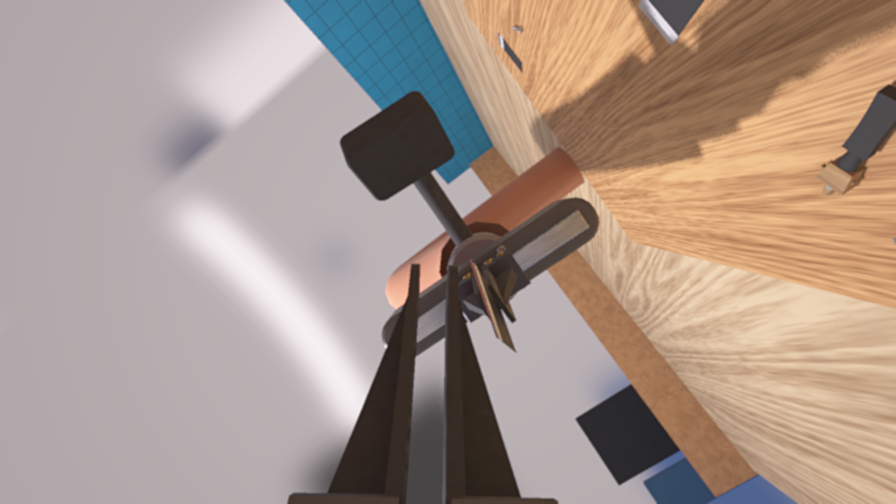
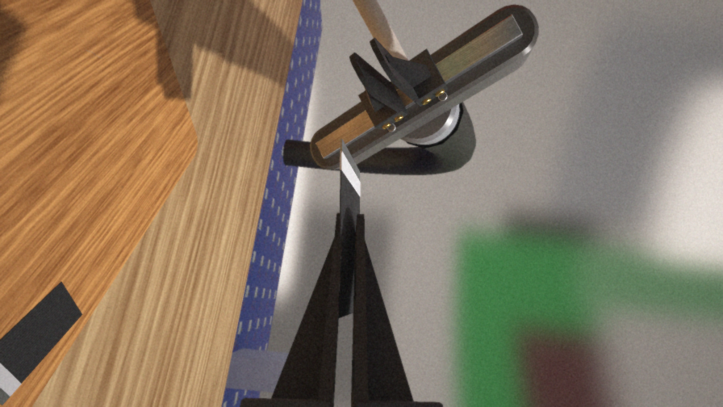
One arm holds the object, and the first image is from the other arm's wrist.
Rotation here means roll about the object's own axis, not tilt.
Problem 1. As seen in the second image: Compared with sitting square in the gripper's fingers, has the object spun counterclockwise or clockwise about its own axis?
counterclockwise
